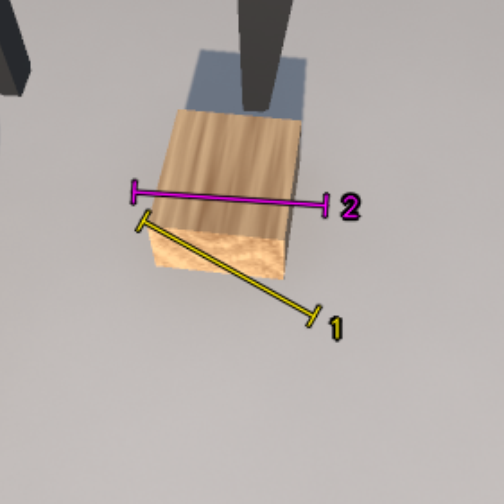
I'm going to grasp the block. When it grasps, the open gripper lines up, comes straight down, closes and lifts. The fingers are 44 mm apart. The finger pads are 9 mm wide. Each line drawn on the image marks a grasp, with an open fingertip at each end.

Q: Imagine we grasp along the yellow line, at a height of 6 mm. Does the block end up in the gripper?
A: No.
